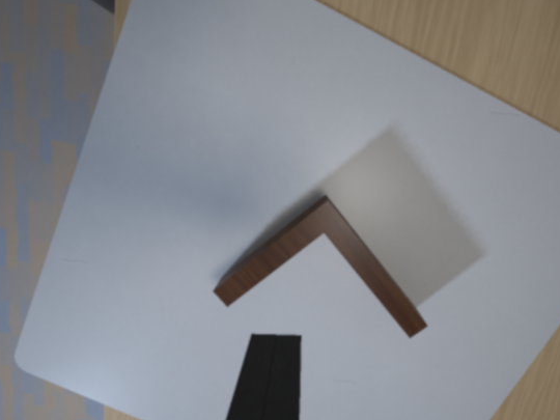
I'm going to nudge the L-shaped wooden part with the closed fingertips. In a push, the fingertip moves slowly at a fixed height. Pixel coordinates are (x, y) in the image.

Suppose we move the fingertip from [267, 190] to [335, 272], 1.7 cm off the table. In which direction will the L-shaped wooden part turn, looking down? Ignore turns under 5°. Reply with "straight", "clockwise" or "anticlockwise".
straight
